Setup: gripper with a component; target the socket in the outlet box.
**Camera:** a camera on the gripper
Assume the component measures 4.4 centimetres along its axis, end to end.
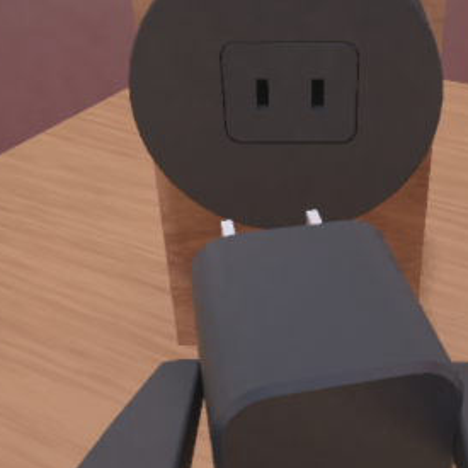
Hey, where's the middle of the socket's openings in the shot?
[290, 94]

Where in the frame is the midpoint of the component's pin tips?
[269, 232]

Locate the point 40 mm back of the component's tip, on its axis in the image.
[333, 432]

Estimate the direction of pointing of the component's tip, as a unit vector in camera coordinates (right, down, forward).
[-0.22, -0.53, 0.82]

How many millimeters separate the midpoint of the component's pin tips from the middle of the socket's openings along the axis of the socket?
66.9 mm

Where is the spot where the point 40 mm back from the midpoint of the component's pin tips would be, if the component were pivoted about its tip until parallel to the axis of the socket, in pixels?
[245, 440]

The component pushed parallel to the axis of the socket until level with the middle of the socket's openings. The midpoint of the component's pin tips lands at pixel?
[288, 69]

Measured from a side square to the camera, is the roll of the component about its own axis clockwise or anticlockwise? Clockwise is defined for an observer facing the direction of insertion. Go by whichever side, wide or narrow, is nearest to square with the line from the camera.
Clockwise

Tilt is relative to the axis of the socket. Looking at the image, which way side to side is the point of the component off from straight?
Left

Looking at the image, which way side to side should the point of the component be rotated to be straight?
Right

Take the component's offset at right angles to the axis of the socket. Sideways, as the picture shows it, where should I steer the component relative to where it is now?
Further right

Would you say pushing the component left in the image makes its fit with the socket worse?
Yes

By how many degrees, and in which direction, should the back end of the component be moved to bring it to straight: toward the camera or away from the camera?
2°, away from the camera

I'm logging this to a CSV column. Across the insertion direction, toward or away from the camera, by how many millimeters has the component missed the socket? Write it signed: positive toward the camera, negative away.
6.0

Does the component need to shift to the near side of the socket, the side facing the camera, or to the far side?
far
